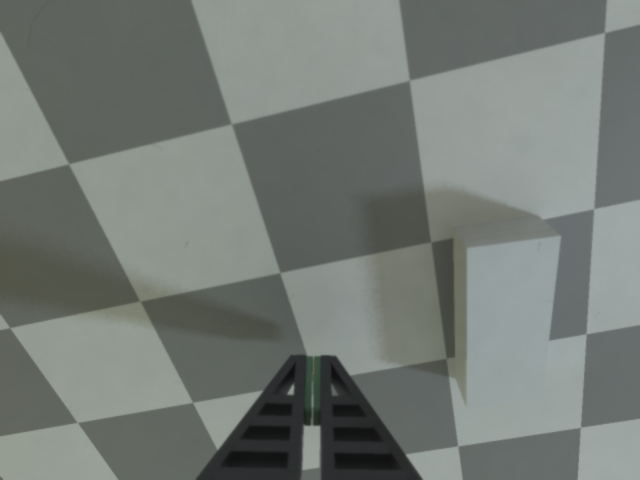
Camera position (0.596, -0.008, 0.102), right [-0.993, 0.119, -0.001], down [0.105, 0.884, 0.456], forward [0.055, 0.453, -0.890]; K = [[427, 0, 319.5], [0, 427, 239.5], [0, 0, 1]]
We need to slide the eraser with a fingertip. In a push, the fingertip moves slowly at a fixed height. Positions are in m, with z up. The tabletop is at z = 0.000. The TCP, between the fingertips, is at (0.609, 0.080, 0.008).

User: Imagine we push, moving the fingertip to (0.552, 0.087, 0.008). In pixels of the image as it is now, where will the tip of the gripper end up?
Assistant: (511, 365)

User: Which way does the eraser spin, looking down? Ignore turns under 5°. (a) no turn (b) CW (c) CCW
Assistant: c

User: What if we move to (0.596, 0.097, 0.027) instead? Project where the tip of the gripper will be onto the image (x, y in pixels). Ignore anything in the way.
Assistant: (368, 459)

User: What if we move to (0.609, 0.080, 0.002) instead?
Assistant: (313, 349)
